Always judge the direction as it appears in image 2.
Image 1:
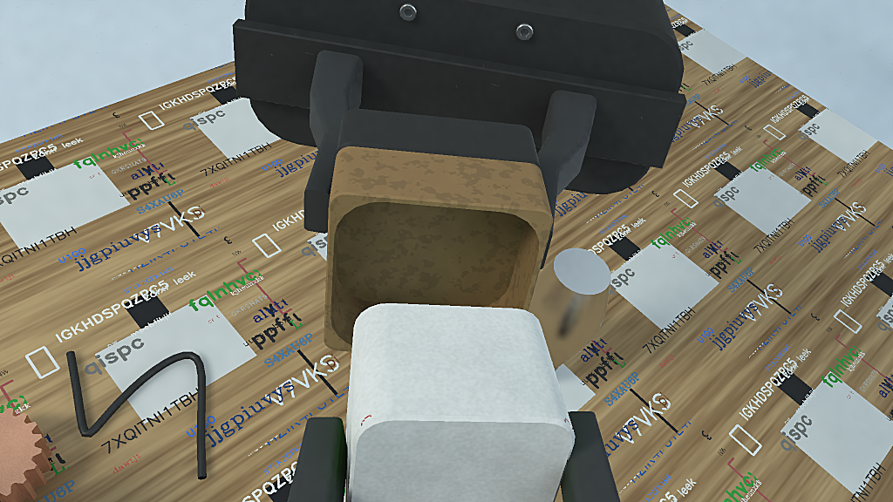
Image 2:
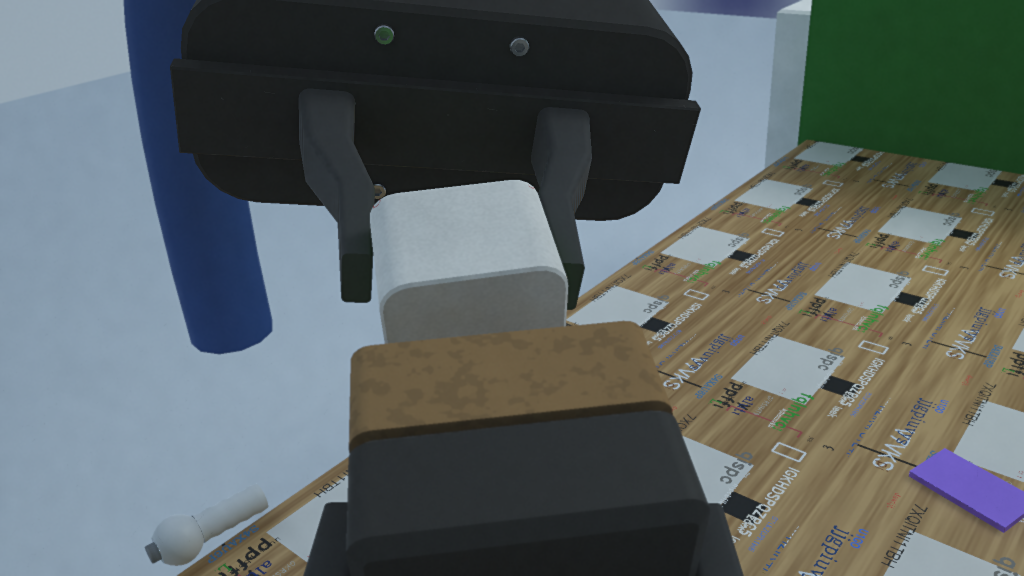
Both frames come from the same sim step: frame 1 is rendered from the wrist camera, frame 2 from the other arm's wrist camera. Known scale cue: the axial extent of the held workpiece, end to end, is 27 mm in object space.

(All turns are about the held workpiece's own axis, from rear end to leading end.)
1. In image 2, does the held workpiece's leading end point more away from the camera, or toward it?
toward
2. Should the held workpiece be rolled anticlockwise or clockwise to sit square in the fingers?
clockwise
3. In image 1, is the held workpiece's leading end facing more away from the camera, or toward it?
away
